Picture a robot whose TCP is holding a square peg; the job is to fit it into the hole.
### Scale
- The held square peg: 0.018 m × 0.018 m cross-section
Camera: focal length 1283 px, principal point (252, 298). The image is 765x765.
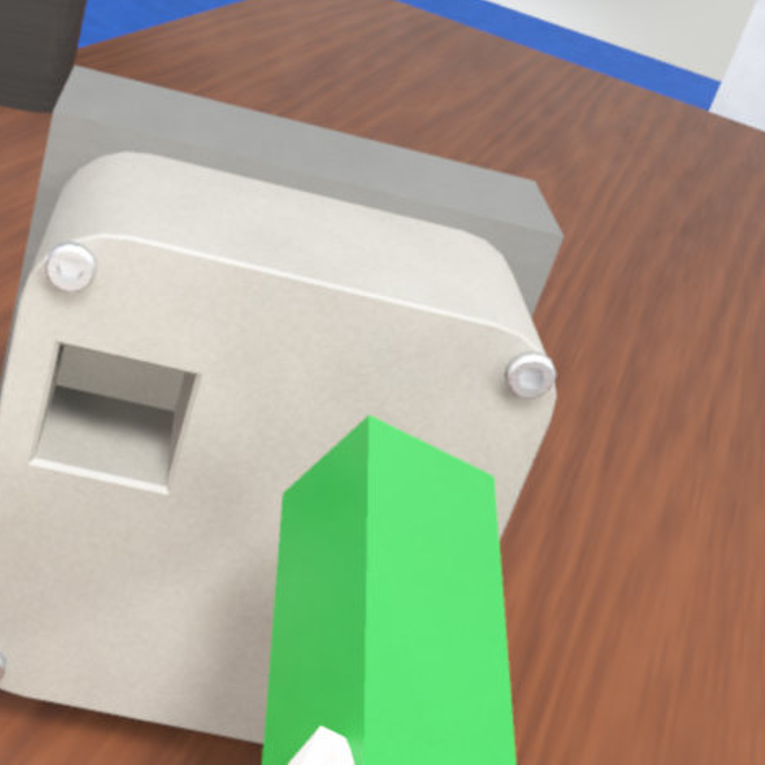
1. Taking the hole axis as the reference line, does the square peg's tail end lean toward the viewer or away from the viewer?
Away
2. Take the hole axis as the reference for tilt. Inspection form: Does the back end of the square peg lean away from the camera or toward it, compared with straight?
The back end leans 17° away from the camera.
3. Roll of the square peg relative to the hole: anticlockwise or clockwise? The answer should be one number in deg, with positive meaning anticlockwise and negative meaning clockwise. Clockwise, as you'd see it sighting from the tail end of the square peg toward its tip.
-18
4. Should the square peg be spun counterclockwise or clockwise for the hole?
Counterclockwise
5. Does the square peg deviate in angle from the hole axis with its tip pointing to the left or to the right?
Right
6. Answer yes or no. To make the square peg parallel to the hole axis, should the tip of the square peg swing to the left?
Yes
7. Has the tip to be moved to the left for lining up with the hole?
Yes
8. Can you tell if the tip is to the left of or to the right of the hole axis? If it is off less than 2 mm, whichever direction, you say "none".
Right
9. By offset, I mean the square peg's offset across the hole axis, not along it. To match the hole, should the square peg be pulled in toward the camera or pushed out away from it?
Pushed out
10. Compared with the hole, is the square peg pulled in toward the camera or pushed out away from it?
Pulled in
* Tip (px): (386, 484)
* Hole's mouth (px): (113, 420)
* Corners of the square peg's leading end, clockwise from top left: (282, 493), (368, 414), (494, 476), (402, 547)
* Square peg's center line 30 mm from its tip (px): (386, 715)
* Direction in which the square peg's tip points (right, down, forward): [0.08, -0.69, 0.72]
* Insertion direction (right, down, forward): [0.01, -0.44, 0.90]
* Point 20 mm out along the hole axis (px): (96, 508)
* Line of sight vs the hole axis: 32°
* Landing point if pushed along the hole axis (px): (374, 405)
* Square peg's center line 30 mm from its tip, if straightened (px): (412, 658)
